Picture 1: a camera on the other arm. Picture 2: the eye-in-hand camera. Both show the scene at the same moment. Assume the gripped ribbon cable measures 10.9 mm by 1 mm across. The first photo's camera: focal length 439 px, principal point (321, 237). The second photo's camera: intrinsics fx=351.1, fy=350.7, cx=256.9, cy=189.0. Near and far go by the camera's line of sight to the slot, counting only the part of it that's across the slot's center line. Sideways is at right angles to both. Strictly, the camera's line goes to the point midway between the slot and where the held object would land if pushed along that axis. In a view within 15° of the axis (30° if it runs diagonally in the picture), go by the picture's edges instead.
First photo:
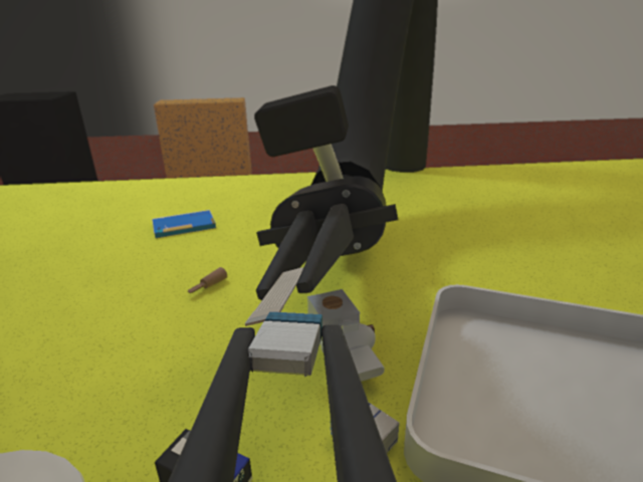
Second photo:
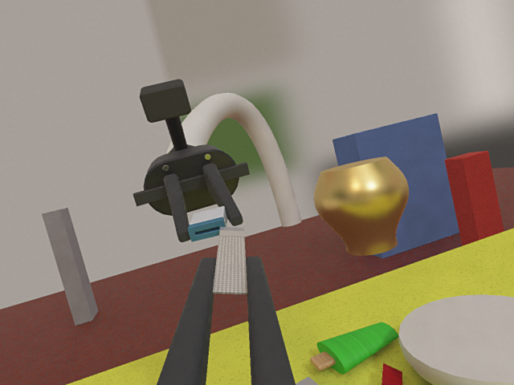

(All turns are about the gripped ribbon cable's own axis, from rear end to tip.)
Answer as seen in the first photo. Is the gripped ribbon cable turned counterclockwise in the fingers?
Yes
